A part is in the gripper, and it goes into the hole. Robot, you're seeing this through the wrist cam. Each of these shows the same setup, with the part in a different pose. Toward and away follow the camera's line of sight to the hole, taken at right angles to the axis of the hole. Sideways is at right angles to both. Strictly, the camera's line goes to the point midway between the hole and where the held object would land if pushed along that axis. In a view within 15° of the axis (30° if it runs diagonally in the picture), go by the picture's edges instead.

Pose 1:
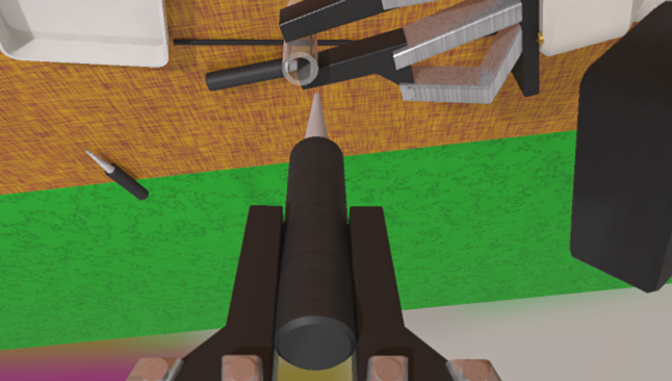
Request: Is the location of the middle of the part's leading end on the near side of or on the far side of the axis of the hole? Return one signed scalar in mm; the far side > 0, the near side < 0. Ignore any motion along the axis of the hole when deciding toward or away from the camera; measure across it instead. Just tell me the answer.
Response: -4.5
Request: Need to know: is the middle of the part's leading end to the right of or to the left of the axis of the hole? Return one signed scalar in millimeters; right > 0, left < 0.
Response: 6.0
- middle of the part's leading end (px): x=317, y=95

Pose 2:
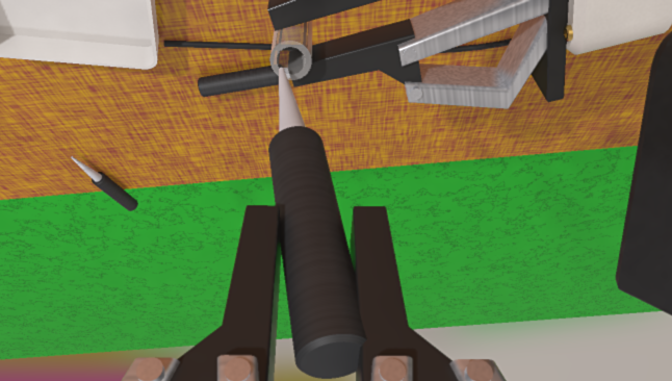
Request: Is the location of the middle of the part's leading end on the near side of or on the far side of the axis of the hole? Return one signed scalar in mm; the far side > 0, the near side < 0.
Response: 2.3
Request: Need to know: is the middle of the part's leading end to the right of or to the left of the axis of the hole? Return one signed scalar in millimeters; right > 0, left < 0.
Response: -2.7
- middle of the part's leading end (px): x=281, y=69

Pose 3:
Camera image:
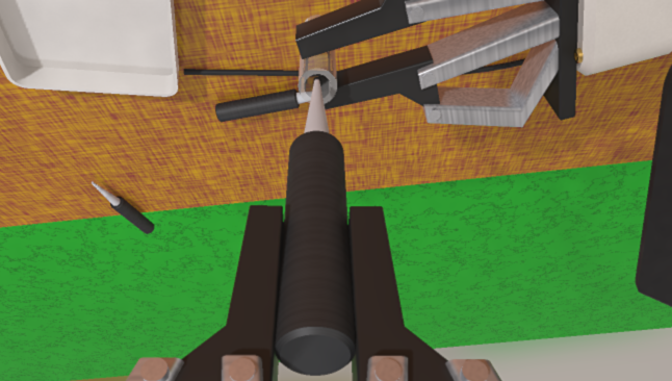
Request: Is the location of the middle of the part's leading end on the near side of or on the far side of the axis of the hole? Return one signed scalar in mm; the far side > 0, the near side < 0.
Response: -5.0
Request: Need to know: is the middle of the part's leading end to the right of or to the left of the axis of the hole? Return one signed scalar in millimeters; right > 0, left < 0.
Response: -0.2
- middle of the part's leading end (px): x=317, y=81

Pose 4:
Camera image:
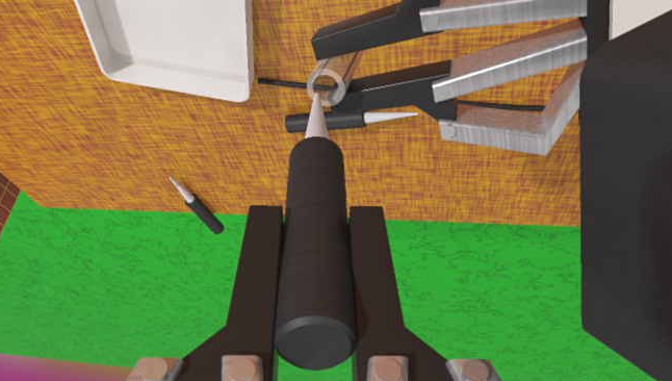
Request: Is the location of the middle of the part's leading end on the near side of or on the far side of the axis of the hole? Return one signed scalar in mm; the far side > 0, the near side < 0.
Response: 0.8
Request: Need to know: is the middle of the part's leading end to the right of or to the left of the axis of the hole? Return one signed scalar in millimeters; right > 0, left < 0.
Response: -1.3
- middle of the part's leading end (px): x=317, y=95

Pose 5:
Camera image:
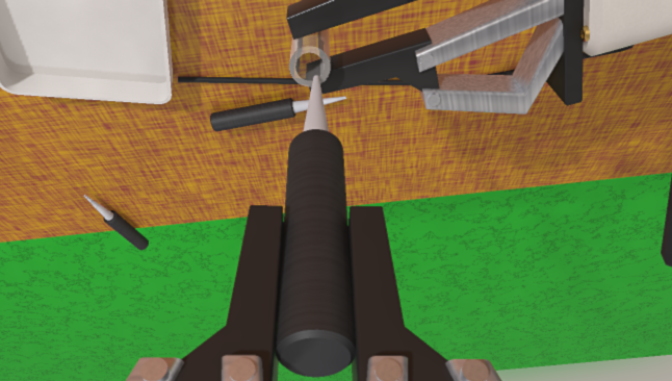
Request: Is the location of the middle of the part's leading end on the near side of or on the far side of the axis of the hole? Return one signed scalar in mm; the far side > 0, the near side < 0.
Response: 3.0
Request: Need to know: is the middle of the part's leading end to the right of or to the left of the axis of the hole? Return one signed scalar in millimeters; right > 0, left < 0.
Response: 2.2
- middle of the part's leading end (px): x=316, y=77

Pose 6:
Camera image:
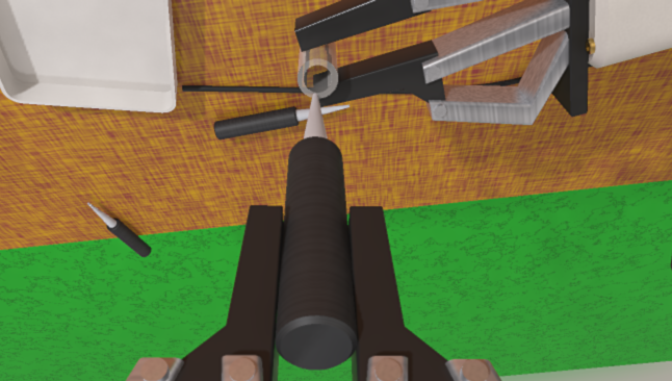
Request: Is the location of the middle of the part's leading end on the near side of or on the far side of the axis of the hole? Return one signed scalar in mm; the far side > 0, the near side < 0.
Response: 5.8
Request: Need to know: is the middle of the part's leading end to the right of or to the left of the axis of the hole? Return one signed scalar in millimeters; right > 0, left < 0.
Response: -0.8
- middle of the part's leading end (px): x=315, y=95

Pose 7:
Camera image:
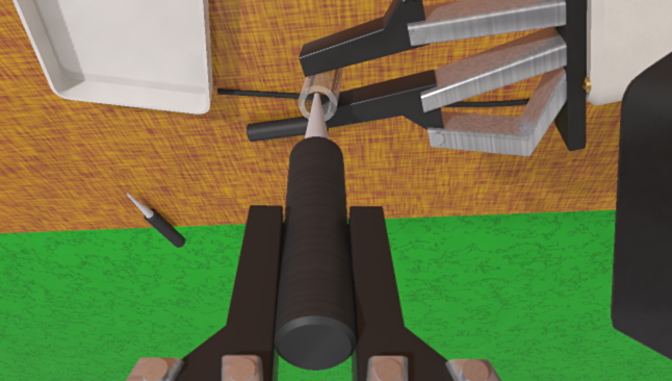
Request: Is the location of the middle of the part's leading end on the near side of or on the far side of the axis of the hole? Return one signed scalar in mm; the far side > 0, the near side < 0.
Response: -4.9
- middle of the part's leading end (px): x=317, y=95

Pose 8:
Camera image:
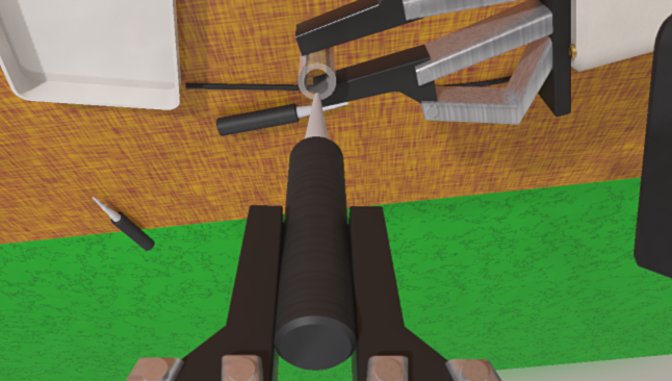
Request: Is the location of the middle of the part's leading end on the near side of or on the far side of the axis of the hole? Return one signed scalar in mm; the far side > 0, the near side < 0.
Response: 0.0
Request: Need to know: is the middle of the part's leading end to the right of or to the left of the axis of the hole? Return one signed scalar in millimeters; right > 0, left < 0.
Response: 0.0
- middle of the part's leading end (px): x=317, y=95
